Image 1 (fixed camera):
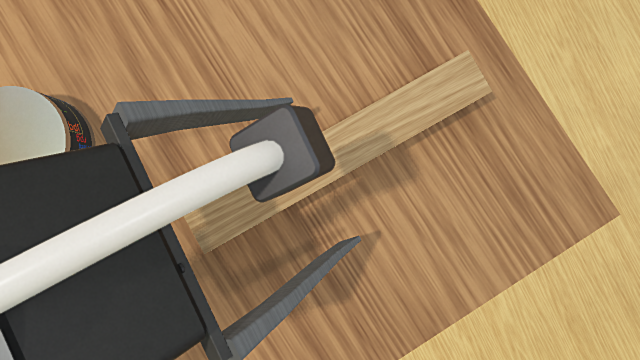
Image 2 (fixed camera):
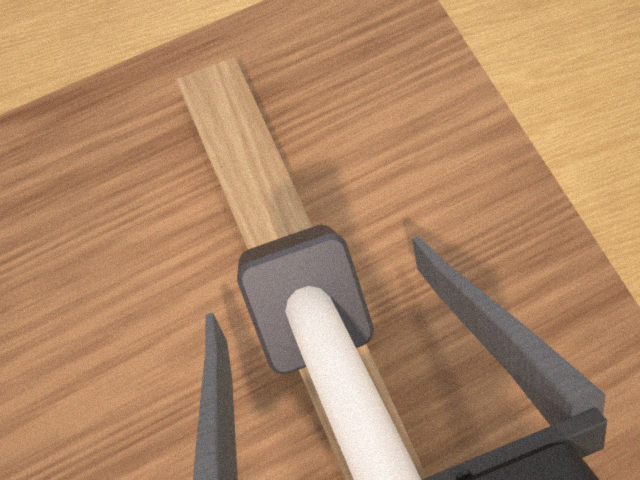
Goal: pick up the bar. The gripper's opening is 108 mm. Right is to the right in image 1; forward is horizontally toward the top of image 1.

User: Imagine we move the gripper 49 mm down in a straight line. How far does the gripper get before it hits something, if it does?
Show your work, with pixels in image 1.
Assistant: Path of the gripper's tip: (316, 173) to (317, 176)
Height above the table: 36 mm to -14 mm
After 28 mm, a finger hits the table at (281, 121).
Answer: About 28 mm
